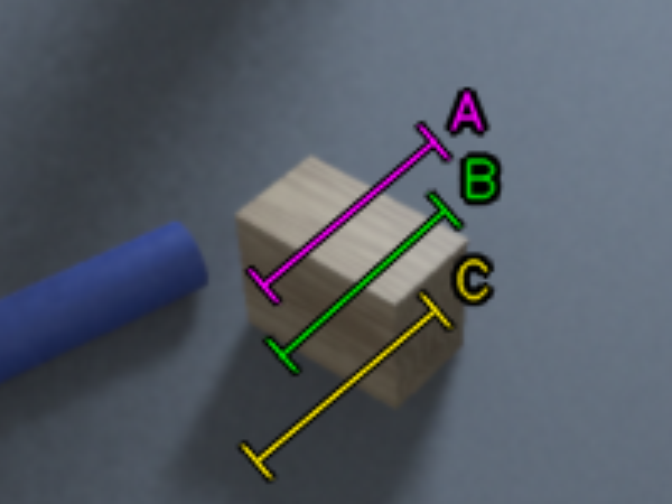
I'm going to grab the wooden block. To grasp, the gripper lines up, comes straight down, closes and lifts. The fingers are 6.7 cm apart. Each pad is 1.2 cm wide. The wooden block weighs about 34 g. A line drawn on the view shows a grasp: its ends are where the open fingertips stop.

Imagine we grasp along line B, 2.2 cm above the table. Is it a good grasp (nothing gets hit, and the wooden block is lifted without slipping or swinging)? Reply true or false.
true
